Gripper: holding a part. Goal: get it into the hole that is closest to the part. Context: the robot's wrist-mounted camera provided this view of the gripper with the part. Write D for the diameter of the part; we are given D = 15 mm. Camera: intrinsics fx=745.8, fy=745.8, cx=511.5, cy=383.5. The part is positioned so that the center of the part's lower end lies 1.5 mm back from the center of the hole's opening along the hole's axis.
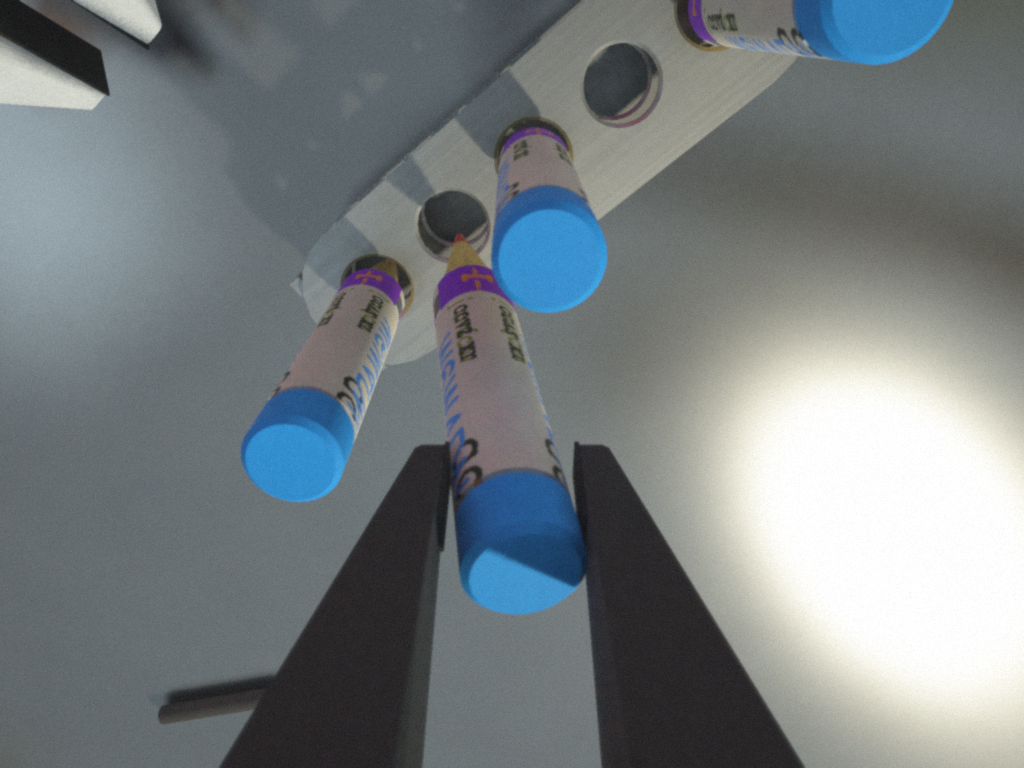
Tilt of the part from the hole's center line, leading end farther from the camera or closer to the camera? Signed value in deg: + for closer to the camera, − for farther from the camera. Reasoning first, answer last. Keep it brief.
Leading end at (459, 236)
50 mm back along its center line: (480, 344)
If it were straight, that would be at (440, 313)
The difference has a component of 20.9 px farther from the camera
At about 5.44 px/mm, that's 20.9 / 5.44 = 3.8 mm
Its tail end leans asin(3.8 / 50) = 4° that way, so its leading end points closer to the camera
Final answer: 4
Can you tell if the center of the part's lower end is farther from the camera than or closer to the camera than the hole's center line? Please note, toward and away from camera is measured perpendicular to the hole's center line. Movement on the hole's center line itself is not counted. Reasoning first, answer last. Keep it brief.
Leading end at (459, 236), hole at (452, 226)
Gap along the axis ≈ 1.5 mm
Pushed straight in, it lands at (459, 234)
Its miss has a component of 5.7 px farther from the camera
Scale that way ≈ 4.27 px/mm
Offset = 5.7 / 4.27 = 1.3 mm
Final answer: farther
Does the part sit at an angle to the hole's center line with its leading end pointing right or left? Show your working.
Leading end at (459, 236)
50 mm back along its center line: (480, 344)
If it were straight, that would be at (440, 313)
The difference has a component of 47.3 px right
At about 5.88 px/mm, that's 47.3 / 5.88 = 8.0 mm
Its tail end leans asin(8.0 / 50) = 9° that way, so its leading end points left
Final answer: left
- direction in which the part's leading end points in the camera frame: [-0.13, -0.54, 0.83]
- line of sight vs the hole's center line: 15°
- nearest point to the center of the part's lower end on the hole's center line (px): (451, 228)
